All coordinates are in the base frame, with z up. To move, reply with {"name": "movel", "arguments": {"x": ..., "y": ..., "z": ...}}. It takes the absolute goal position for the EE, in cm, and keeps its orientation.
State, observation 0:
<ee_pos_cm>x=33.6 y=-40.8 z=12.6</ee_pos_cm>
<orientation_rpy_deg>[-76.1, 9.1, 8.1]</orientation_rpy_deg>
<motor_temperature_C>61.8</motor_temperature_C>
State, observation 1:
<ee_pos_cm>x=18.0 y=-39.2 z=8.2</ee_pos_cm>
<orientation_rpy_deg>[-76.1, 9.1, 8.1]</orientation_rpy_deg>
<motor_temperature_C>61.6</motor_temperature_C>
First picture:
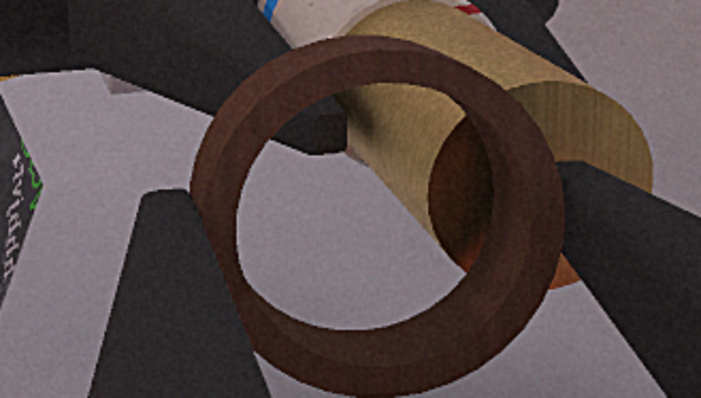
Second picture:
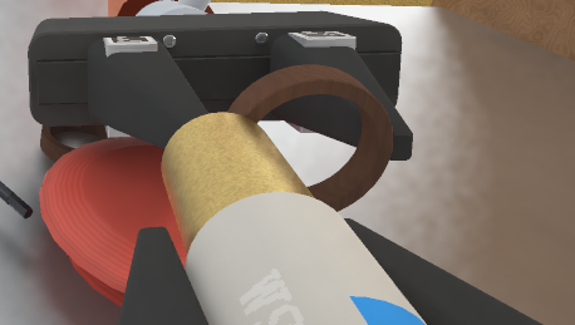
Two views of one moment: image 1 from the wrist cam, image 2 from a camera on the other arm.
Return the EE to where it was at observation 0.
{"name": "movel", "arguments": {"x": 33.6, "y": -40.8, "z": 12.6}}
